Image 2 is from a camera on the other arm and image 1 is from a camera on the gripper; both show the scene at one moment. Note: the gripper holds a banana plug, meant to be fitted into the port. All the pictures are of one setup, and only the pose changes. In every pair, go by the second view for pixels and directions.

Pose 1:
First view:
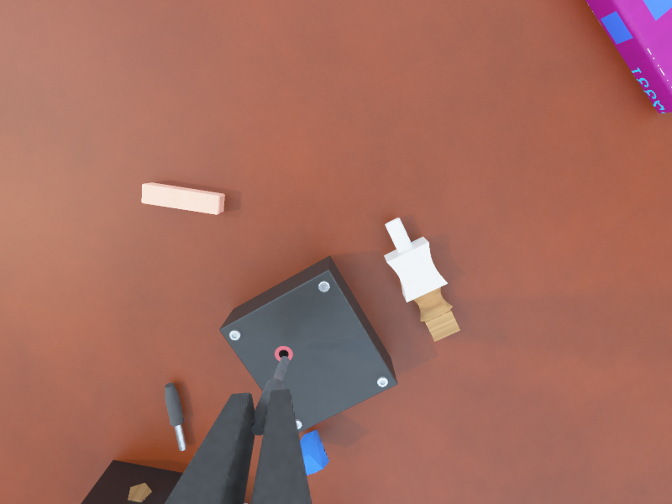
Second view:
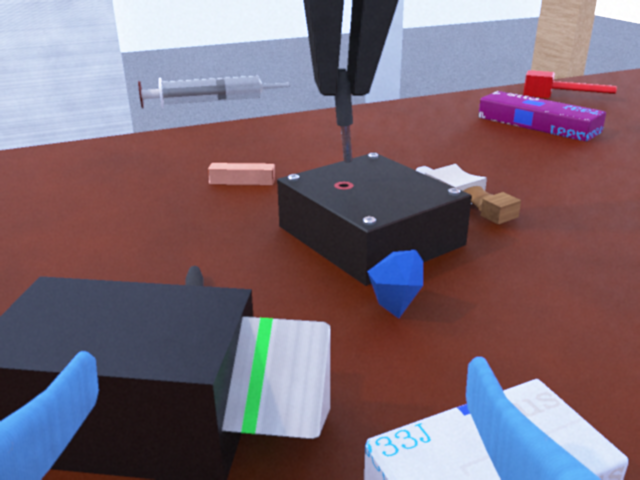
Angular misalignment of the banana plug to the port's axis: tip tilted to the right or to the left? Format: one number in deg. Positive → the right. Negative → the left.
4.9
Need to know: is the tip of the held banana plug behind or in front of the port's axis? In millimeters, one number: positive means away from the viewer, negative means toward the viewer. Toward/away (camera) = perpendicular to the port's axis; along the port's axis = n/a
3.5
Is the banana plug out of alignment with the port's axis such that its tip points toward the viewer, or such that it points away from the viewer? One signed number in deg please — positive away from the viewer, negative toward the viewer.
4.7
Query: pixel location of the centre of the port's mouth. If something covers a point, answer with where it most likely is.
(343, 185)

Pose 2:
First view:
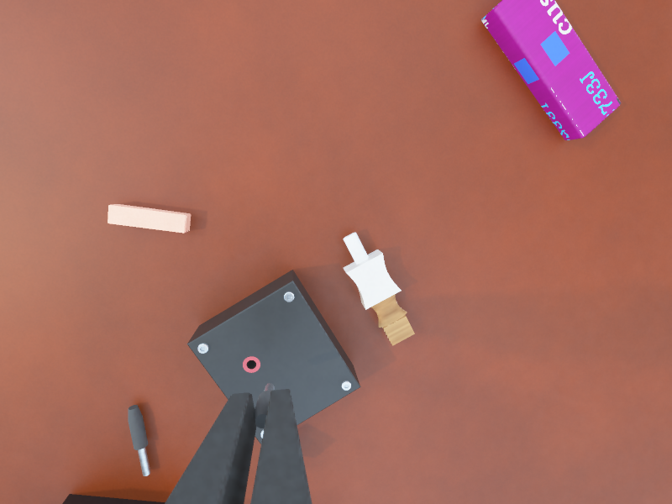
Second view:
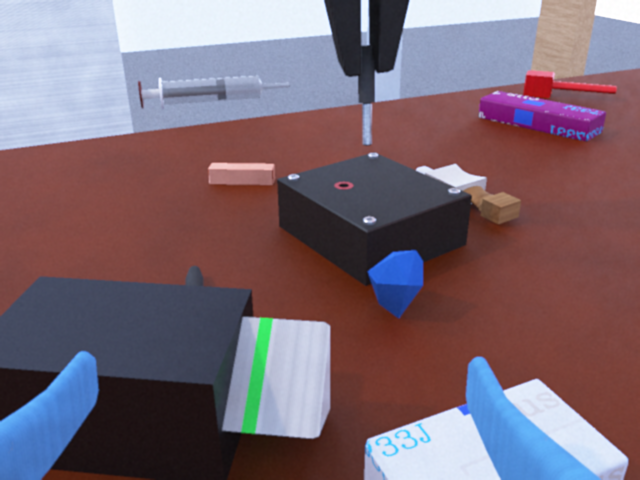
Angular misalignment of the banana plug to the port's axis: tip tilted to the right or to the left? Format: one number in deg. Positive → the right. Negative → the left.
1.9
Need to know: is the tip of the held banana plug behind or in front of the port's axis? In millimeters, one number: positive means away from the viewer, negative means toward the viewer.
-0.4
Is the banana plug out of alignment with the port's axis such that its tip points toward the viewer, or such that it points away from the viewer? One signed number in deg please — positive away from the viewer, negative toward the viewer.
-14.3
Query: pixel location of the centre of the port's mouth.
(343, 185)

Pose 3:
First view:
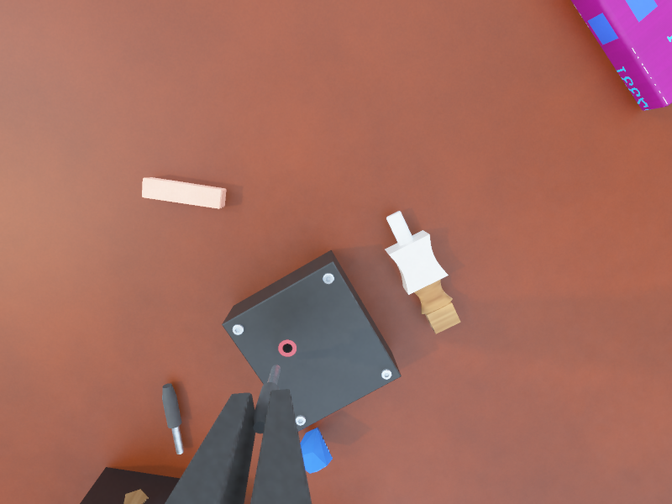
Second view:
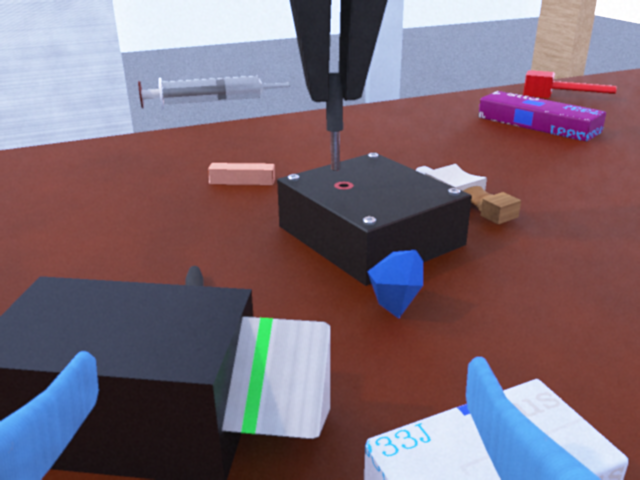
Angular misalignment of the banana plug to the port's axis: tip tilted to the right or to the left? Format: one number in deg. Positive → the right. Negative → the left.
1.3
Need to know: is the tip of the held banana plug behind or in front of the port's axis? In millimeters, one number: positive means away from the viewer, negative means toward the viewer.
-5.2
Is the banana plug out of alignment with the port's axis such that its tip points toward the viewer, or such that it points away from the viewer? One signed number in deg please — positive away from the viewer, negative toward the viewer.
-1.9
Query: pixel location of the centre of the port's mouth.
(343, 185)

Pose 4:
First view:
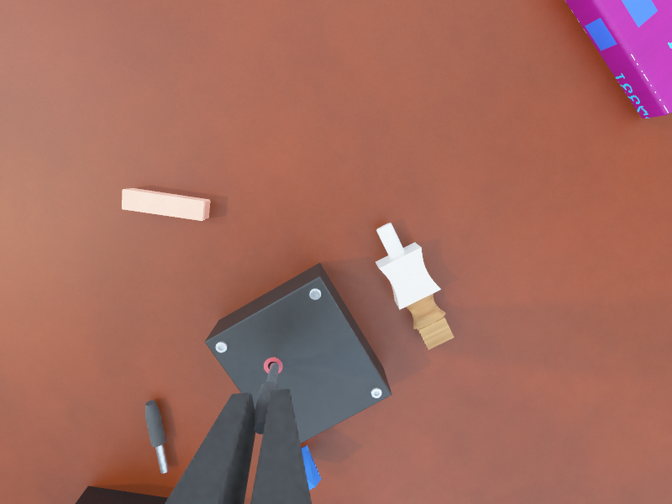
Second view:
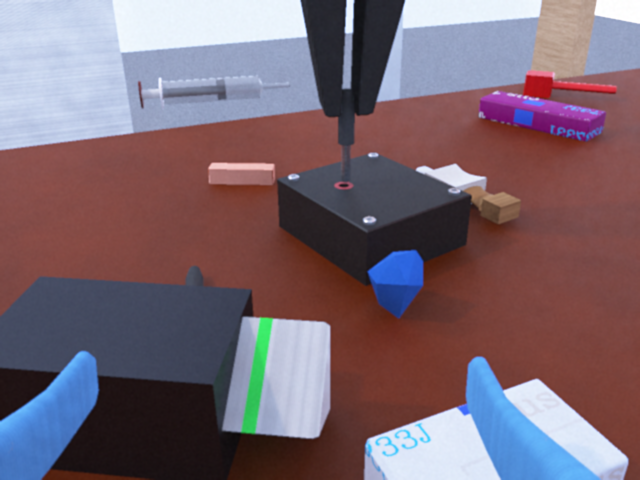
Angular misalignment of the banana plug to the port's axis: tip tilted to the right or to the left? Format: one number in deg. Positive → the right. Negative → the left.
0.0
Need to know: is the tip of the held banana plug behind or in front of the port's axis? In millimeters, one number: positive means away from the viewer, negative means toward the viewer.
1.0
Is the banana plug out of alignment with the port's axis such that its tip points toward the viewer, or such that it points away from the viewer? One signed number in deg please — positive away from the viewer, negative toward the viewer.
0.0
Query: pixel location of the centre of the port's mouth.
(343, 185)

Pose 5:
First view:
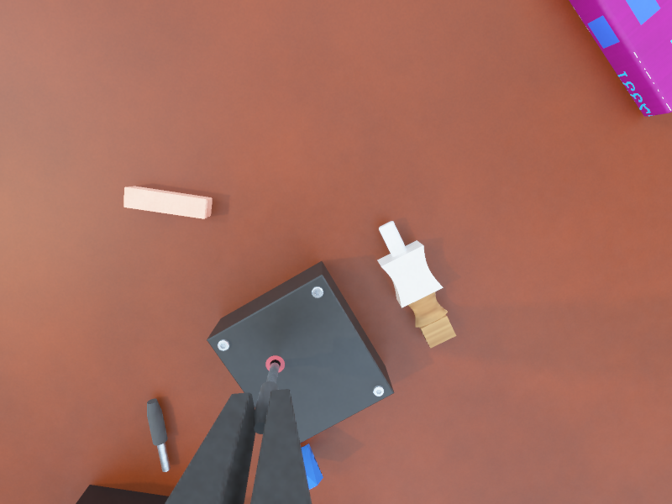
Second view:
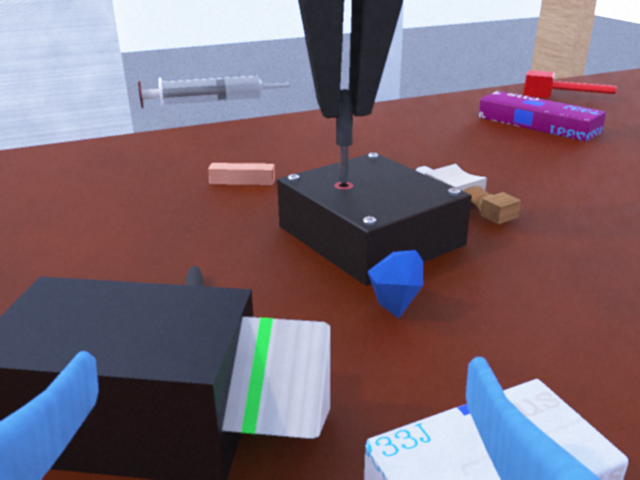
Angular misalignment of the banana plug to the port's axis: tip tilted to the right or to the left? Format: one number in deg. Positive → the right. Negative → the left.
0.0
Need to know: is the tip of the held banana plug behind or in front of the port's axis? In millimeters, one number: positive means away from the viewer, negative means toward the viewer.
0.0
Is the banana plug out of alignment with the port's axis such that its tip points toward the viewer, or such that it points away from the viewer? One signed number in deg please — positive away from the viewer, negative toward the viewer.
0.0
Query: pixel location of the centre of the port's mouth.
(343, 185)

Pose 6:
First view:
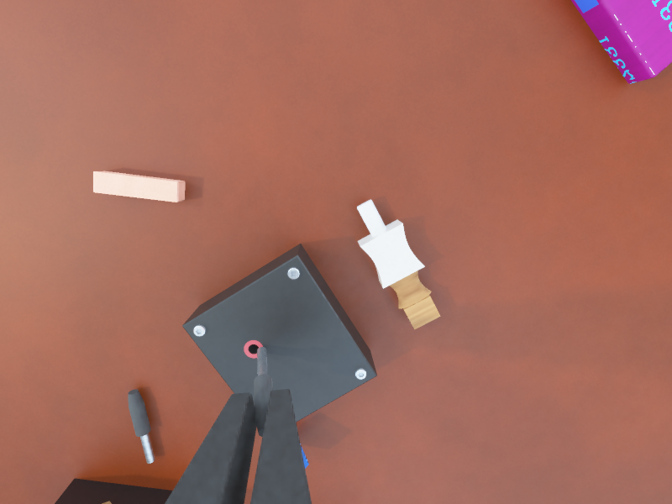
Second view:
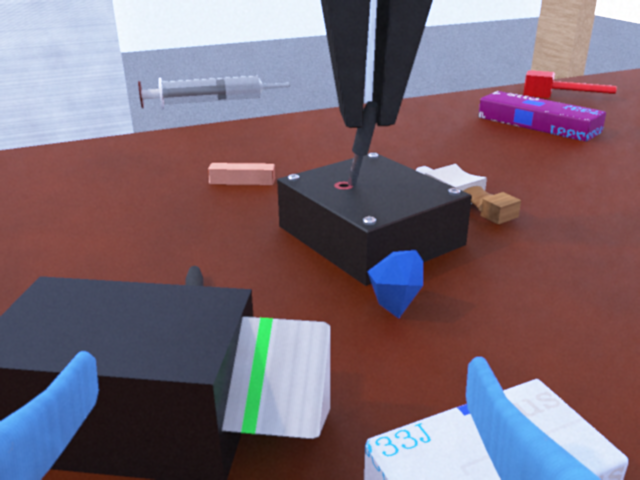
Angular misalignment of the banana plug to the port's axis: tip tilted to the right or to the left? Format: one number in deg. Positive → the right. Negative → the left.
-10.7
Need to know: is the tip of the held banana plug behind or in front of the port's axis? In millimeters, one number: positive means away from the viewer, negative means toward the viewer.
0.4
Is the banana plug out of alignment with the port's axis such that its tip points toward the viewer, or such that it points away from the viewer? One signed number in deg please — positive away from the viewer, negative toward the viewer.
14.1
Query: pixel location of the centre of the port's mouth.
(343, 185)
